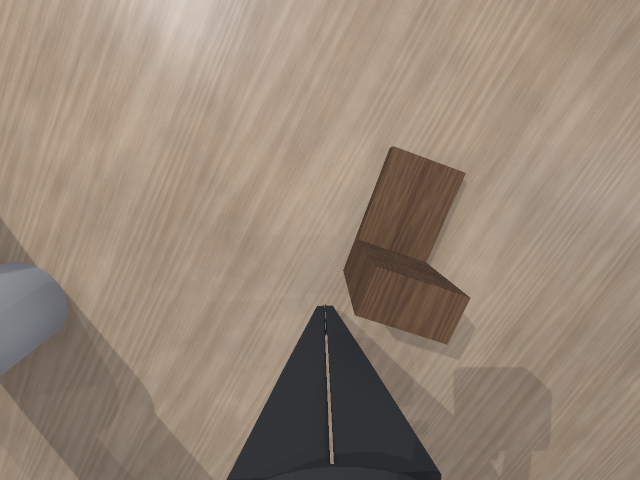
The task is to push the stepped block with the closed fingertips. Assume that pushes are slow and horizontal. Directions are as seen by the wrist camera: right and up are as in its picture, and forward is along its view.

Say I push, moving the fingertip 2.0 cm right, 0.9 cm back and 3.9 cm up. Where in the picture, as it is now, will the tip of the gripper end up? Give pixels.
(357, 254)

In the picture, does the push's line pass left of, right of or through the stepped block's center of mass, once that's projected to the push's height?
Left of it

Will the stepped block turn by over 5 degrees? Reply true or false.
true

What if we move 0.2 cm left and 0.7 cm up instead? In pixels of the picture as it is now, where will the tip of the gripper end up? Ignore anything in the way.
(322, 301)

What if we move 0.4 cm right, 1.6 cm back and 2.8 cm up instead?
(332, 273)
